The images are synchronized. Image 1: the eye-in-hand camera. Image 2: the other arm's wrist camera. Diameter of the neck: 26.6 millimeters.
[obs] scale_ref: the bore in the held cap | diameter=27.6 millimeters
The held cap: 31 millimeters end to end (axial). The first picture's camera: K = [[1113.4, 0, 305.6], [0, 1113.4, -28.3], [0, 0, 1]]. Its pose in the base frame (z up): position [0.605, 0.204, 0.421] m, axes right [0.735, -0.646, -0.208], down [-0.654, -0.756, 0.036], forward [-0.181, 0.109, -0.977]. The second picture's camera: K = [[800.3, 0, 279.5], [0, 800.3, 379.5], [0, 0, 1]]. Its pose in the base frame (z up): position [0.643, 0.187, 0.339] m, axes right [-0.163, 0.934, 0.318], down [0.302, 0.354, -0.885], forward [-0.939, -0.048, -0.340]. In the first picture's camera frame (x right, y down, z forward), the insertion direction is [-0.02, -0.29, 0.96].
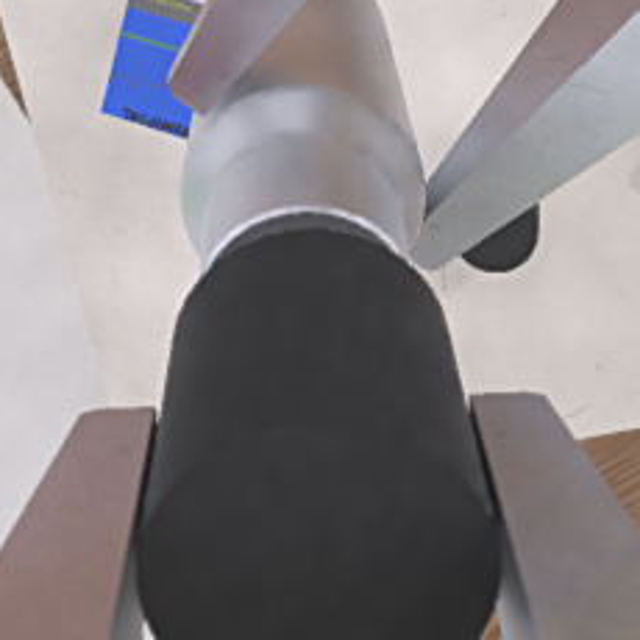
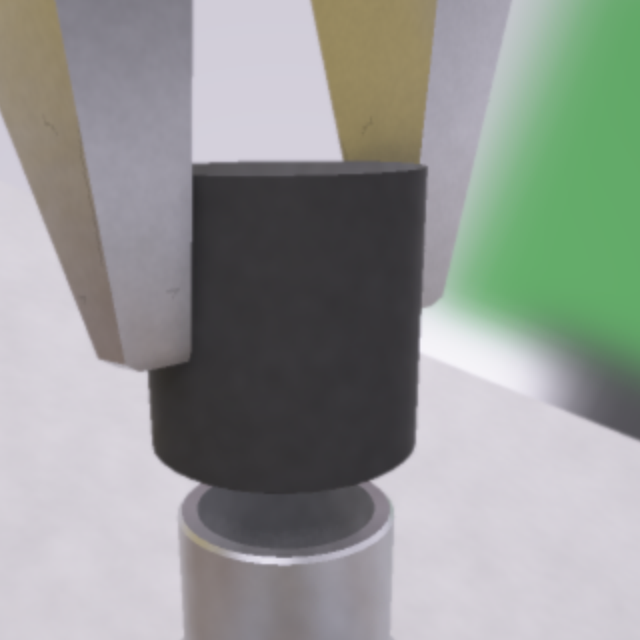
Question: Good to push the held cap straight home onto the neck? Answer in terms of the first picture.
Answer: Yes. It's lined up and straight, so push it straight on.

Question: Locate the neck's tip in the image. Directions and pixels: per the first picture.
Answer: [306, 307]

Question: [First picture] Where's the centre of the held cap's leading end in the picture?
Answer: [311, 351]

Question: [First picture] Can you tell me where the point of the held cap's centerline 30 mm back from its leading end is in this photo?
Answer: [319, 566]

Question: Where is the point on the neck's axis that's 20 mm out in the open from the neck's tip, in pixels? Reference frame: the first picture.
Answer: [310, 420]

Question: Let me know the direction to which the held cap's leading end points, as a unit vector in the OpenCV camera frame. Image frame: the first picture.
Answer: [-0.02, -0.29, 0.96]

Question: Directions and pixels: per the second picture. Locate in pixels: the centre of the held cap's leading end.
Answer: [283, 437]

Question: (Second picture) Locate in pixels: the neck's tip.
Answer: [285, 504]

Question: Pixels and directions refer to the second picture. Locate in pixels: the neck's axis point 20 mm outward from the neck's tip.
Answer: [284, 347]

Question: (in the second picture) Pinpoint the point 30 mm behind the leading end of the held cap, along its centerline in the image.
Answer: [281, 178]

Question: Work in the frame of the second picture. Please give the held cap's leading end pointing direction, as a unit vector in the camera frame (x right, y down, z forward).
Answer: [0.01, 0.95, 0.30]

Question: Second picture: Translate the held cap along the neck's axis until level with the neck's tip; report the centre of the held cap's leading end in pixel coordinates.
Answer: [284, 505]

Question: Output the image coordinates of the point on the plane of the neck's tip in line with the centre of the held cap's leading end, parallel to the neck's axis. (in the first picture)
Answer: [309, 305]
